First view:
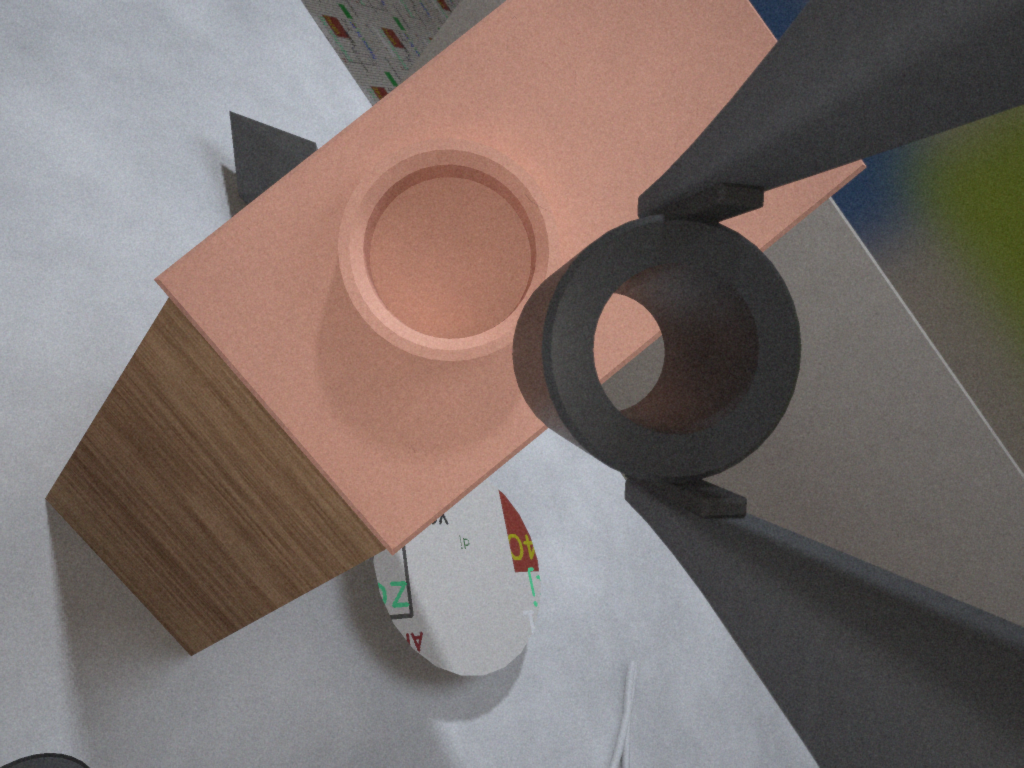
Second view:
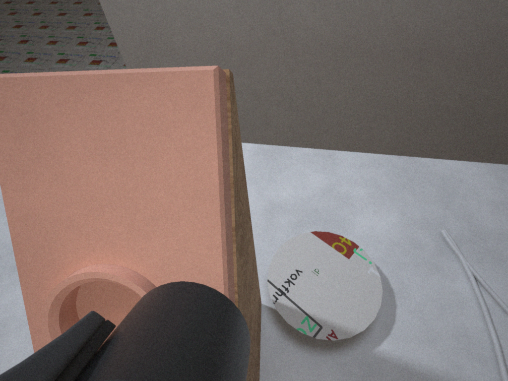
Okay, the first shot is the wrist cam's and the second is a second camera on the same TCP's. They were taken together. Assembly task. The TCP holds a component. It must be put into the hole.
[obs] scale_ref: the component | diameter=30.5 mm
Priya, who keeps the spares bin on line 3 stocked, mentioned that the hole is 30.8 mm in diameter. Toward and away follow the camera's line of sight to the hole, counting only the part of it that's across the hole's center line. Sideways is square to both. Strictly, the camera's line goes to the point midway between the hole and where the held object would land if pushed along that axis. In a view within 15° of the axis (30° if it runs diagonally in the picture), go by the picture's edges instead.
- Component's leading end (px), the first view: x=606, y=352
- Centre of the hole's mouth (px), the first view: x=450, y=250
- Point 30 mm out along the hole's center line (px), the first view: x=447, y=214
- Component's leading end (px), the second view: x=188, y=339
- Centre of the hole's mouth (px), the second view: x=104, y=331
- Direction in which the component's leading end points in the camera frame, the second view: [0.08, -0.18, 0.98]
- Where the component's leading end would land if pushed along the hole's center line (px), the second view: x=200, y=309
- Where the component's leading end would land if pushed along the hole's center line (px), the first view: x=590, y=351
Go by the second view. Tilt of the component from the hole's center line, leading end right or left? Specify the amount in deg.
Right, 1 degree
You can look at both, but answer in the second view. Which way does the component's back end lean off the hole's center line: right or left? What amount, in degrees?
Left, 1 degree
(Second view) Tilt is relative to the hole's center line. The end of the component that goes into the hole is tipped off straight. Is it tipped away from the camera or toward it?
away
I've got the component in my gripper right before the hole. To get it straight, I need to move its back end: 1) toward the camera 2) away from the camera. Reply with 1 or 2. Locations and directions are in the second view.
2
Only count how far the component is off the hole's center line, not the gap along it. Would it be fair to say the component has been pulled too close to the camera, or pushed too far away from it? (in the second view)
pulled
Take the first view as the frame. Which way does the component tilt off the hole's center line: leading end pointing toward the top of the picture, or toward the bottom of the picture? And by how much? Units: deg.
Down, 2 degrees
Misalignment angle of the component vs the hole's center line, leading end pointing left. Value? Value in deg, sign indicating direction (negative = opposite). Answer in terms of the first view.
1
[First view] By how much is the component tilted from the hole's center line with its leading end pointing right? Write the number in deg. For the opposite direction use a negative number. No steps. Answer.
-1
